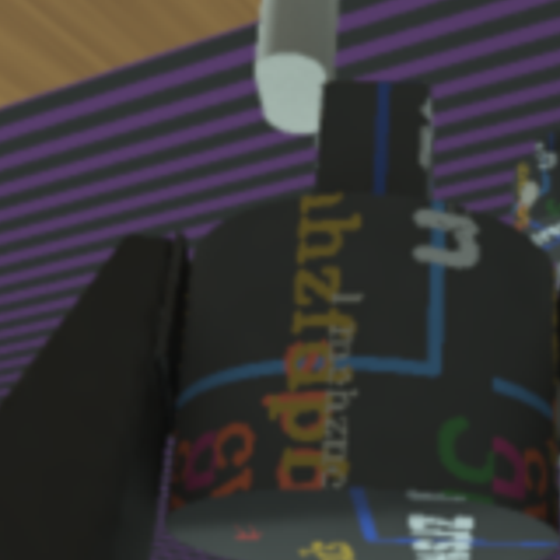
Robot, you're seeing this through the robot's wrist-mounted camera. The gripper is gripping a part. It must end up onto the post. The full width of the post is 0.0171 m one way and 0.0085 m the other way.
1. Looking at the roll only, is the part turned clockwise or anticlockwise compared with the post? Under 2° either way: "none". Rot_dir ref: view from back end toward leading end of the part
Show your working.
Across its leading end, its midline runs from (328, 126) to (433, 127)
Matched to the post, that would run from (328, 126) to (433, 127)
So it's rolled about 0°
Answer: none

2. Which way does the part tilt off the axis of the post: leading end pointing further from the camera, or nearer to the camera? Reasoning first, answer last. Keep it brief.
If it were straight, the part would be seen about 57° from end-on
It's seen about 60° from end-on
Its back end leans 60 - 57 = 3° further from the camera, so its leading end points nearer to the camera
Answer: Nearer

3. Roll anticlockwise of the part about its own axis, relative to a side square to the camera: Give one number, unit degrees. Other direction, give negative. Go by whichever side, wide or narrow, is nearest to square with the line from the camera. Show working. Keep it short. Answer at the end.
Across its leading end, its midline runs from (328, 126) to (433, 127)
Square to the camera, that would run from (328, 124) to (433, 129)
So it's rolled about 5° anticlockwise
Answer: 5

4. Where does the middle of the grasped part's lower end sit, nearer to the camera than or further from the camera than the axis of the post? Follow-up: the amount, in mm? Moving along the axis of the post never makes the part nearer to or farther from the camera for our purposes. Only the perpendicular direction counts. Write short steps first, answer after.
Leading end at (381, 127), post at (294, 95)
Gap along the axis ≈ 4.4 mm
Pushed straight on, it lands at (382, 97)
Its miss has a component of 3.9 px nearer to the camera
Scale that way ≈ 4.61 px/mm
Offset = 3.9 / 4.61 = 0.8 mm
Answer: 0.8 mm nearer

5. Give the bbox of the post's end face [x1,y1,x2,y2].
[255, 54, 331, 132]

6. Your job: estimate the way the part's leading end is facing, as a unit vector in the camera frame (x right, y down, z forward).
[0.04, -0.93, 0.36]
